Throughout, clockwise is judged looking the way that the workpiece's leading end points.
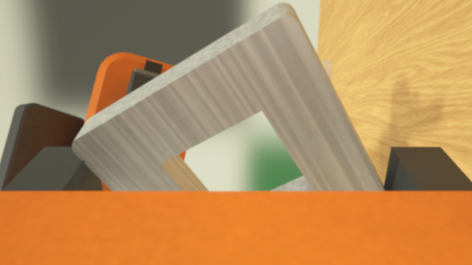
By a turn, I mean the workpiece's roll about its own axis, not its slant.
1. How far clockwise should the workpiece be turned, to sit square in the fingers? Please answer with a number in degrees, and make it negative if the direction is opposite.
31
